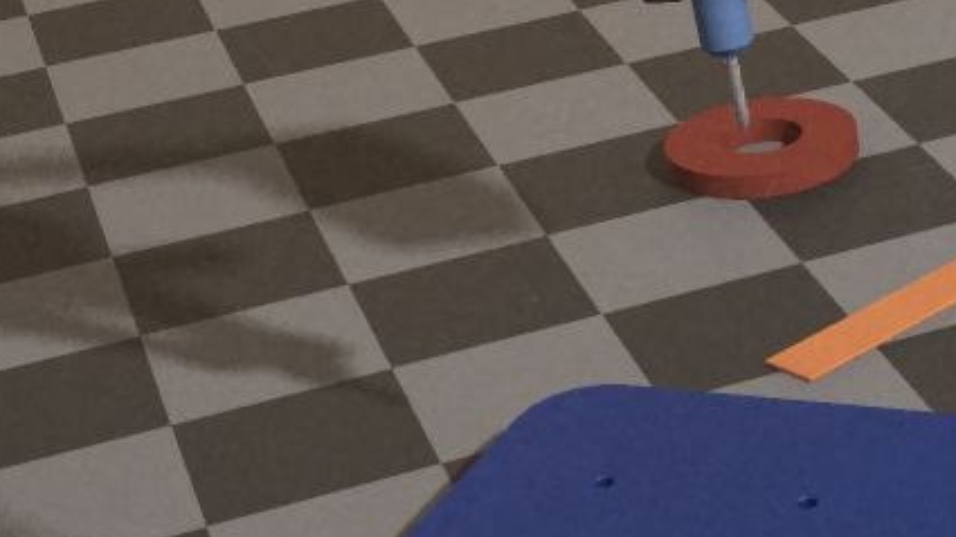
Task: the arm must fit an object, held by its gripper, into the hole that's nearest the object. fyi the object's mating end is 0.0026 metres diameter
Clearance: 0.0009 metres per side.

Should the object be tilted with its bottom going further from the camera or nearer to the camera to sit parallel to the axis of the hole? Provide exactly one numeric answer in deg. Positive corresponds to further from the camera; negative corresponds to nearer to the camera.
6
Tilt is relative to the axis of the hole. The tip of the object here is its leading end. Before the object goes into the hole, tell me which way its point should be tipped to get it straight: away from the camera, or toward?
Away
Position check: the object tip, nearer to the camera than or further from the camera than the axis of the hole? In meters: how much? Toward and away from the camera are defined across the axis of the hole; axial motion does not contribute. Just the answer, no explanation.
further, 0.0035 m
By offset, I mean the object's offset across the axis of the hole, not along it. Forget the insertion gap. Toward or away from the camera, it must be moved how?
Toward the camera
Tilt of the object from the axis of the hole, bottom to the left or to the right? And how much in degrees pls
right, 4°
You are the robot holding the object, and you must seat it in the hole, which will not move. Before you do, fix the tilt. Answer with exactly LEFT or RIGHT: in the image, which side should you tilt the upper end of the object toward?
RIGHT
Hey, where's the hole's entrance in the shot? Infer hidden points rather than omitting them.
(806, 502)
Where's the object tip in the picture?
(745, 132)
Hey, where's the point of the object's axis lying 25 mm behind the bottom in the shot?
(722, 18)
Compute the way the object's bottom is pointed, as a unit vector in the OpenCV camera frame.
[0.16, 0.93, 0.32]
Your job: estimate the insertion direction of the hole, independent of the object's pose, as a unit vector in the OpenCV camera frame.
[0.08, 0.91, 0.41]
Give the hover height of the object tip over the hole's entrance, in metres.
0.0874 m
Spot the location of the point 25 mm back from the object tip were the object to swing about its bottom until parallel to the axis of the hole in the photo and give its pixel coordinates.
(731, 20)
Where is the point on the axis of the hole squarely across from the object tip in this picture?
(759, 137)
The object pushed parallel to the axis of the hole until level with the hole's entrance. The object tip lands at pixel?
(793, 496)
